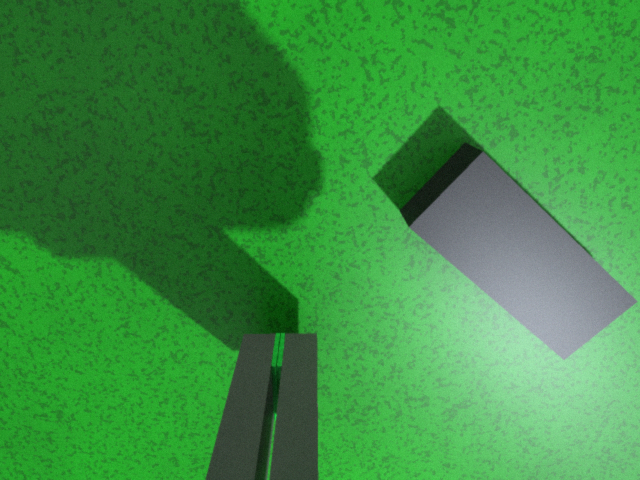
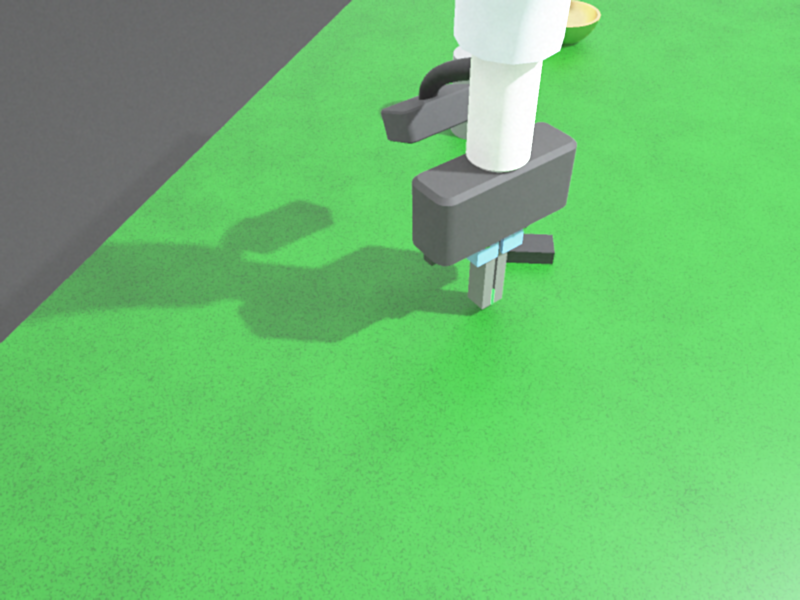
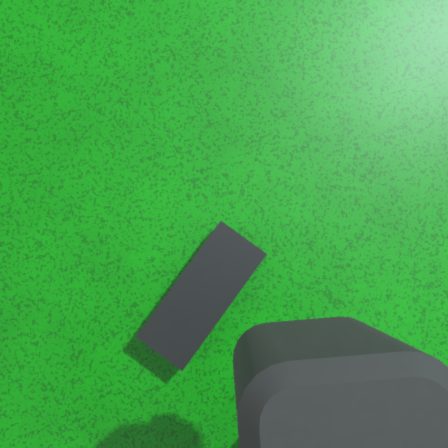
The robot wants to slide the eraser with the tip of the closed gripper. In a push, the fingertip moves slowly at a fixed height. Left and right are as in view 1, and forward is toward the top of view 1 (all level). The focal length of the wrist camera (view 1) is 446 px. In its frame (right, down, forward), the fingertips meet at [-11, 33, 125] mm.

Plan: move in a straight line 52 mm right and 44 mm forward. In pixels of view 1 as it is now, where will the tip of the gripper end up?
[489, 207]

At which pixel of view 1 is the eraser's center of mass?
[516, 255]

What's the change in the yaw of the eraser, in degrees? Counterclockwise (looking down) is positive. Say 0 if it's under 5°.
-42

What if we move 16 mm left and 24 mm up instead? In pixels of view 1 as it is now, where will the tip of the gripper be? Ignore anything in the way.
[203, 424]
